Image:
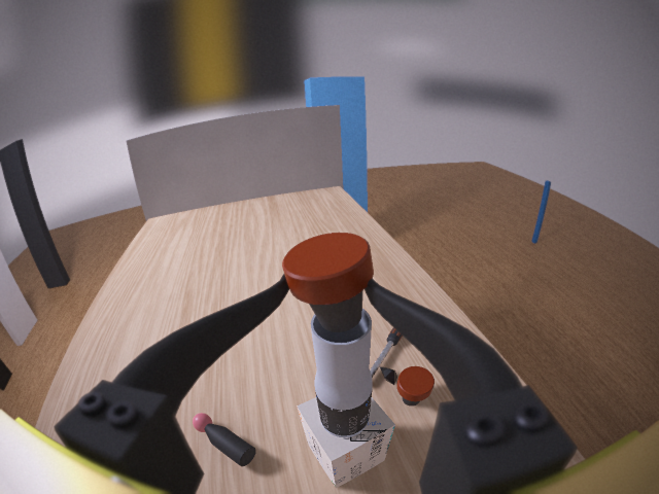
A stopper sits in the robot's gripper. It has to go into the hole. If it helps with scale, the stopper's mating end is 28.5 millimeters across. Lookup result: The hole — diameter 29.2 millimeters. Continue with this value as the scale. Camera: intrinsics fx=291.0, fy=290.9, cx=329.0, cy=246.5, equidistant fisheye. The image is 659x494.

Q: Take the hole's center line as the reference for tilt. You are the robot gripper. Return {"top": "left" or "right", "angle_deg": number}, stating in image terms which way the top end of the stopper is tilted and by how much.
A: {"top": "left", "angle_deg": 9}

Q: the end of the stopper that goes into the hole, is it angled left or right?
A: right
